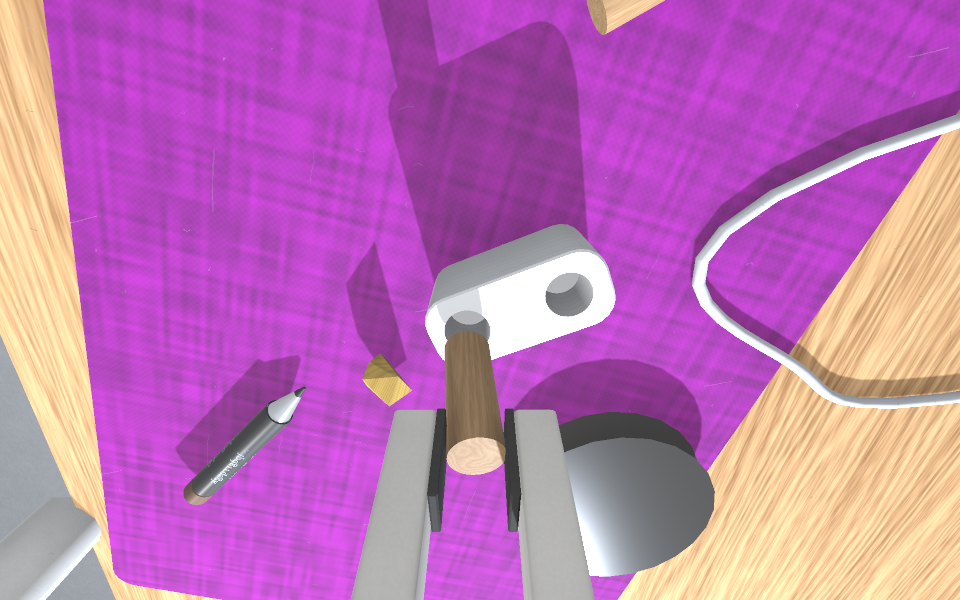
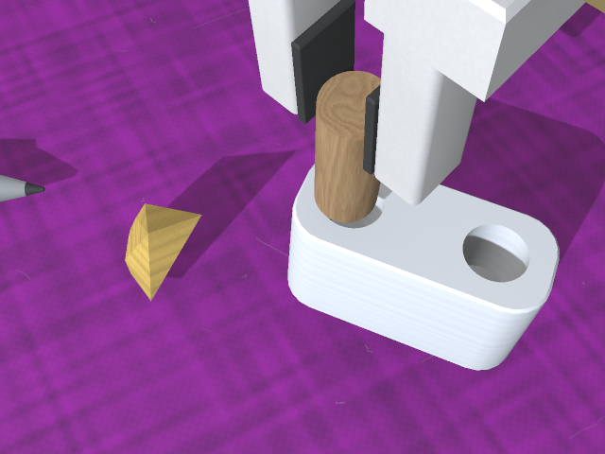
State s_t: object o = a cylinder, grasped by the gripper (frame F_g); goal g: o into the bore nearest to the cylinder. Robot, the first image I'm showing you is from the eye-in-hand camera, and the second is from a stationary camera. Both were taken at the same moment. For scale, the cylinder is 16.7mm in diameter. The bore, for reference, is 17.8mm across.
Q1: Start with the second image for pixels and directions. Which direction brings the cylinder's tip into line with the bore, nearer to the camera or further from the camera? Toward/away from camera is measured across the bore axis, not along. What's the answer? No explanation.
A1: further
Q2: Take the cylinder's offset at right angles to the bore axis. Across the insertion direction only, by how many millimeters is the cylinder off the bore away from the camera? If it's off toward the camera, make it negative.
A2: -3 mm
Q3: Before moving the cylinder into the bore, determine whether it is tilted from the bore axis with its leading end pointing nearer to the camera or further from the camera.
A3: further
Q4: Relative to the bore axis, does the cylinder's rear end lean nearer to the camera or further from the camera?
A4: nearer
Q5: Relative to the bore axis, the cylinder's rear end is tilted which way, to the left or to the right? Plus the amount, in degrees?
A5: left, 1°
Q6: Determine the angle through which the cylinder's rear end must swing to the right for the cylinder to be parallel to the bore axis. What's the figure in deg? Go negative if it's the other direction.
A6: +1
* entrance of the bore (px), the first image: x=467, y=331
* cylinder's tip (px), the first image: x=466, y=348
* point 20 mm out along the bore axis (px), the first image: x=465, y=359
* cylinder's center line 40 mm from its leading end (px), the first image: x=475, y=439
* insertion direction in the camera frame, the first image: [0.00, -0.40, 0.92]
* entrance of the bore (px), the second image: x=352, y=200
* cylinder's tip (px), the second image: x=345, y=193
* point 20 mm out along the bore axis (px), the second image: x=360, y=156
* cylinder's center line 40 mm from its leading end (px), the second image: x=354, y=118
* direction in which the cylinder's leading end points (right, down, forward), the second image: [0.02, 0.37, 0.93]
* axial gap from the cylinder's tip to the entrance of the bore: 7 mm
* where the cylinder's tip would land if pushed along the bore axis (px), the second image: x=343, y=208
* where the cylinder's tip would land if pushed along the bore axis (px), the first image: x=467, y=339
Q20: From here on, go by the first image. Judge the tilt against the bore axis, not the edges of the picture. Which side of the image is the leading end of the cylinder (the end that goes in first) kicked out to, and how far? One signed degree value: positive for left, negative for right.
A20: 6°
